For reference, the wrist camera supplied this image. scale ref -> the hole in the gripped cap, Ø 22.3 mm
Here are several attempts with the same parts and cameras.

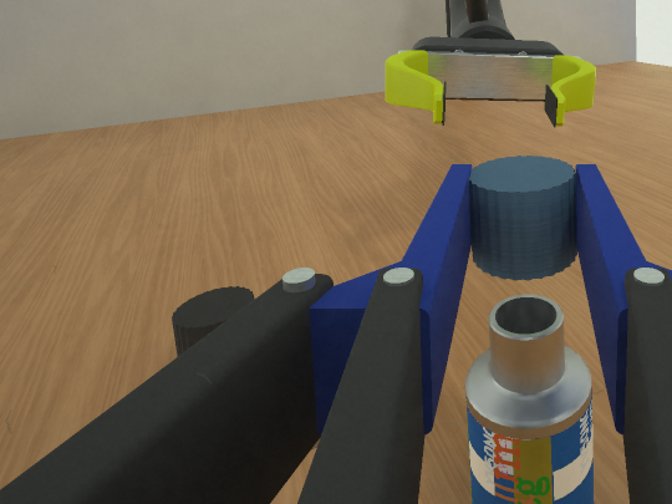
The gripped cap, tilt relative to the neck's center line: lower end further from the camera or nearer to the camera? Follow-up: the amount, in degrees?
0°
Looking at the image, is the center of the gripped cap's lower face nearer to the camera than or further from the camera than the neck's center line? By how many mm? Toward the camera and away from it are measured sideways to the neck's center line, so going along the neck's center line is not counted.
0 mm
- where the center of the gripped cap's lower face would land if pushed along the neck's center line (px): [527, 315]
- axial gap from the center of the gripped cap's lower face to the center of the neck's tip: 18 mm

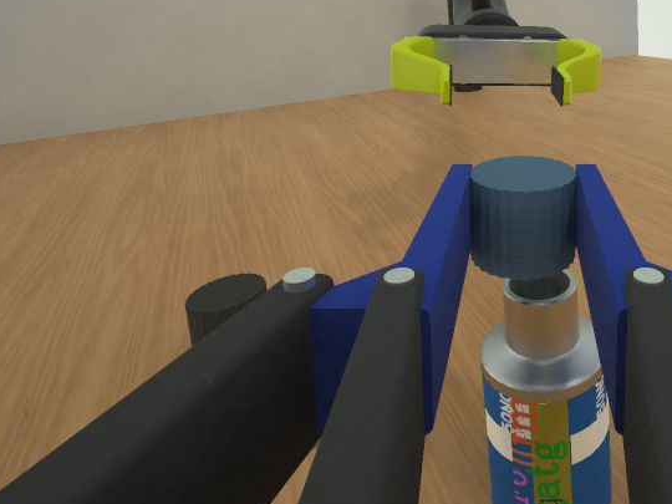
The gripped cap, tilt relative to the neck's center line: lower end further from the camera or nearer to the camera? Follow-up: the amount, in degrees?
0°
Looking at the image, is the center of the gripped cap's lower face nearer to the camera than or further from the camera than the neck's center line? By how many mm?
nearer, 2 mm
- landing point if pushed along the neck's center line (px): [525, 287]
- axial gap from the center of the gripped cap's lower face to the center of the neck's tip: 10 mm

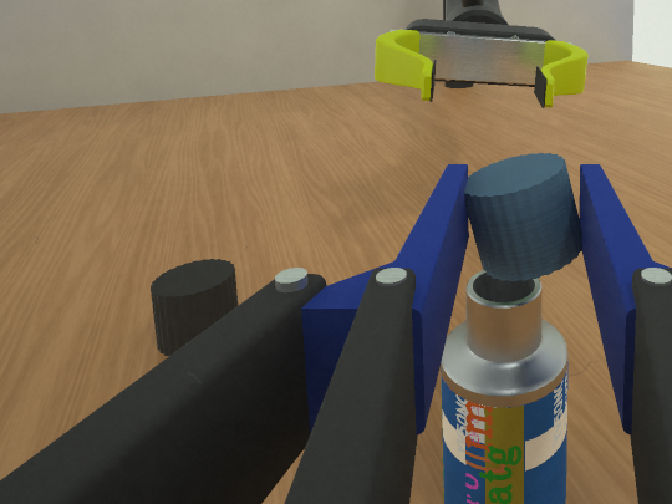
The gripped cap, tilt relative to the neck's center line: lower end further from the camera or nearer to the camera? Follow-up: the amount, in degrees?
0°
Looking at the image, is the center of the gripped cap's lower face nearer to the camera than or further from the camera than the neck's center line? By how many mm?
nearer, 1 mm
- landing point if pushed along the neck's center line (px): [533, 285]
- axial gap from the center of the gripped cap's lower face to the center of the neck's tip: 10 mm

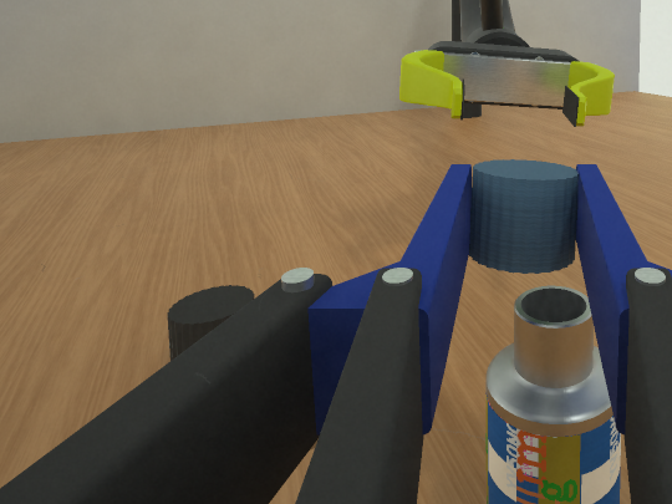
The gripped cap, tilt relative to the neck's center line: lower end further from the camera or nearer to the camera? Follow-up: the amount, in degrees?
nearer, 5°
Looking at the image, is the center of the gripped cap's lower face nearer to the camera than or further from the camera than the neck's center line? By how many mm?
further, 4 mm
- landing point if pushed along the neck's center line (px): [521, 295]
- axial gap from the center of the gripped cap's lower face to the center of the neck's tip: 12 mm

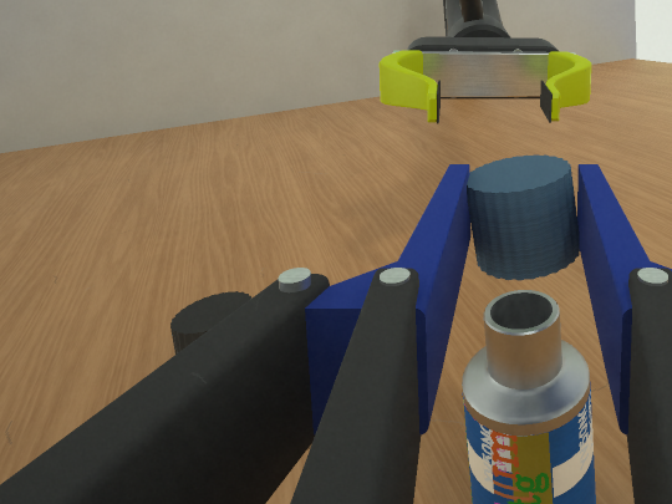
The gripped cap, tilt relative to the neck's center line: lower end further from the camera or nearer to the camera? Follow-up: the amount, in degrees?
0°
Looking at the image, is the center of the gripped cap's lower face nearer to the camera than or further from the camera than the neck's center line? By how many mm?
further, 1 mm
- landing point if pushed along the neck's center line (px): [532, 307]
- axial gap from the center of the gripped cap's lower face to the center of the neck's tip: 16 mm
